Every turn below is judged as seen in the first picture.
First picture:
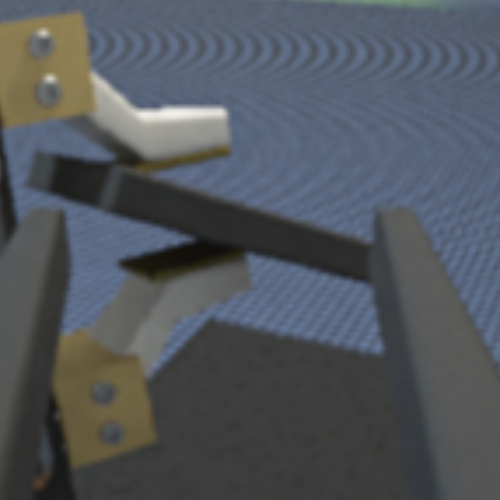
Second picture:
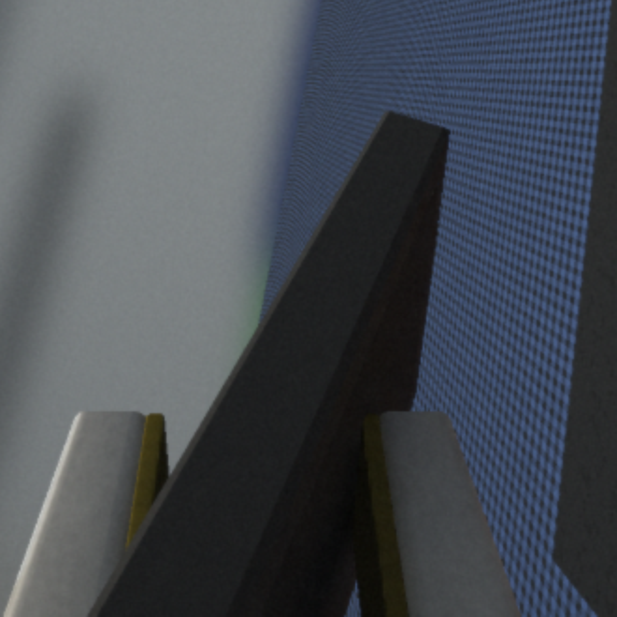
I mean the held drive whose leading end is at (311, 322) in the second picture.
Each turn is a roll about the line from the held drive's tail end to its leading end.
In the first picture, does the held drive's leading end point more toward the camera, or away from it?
Toward
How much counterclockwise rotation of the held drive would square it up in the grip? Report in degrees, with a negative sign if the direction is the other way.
28
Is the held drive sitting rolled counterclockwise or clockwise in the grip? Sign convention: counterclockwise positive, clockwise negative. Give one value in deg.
-28
